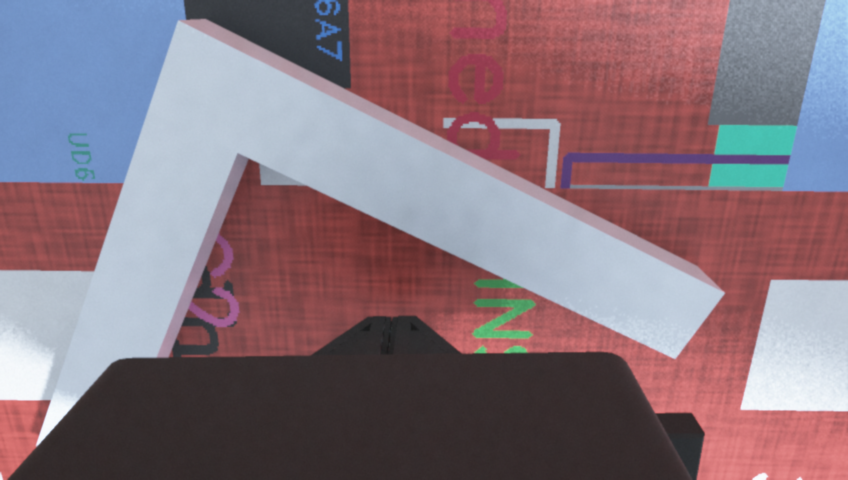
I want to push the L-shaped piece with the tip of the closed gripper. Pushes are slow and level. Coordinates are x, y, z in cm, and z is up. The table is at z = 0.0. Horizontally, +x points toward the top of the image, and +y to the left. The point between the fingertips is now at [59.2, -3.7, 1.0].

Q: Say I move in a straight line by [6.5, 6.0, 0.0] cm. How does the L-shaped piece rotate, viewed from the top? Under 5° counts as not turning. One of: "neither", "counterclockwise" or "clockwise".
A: neither

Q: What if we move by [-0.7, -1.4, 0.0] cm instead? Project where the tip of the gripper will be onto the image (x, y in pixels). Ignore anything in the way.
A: [451, 353]
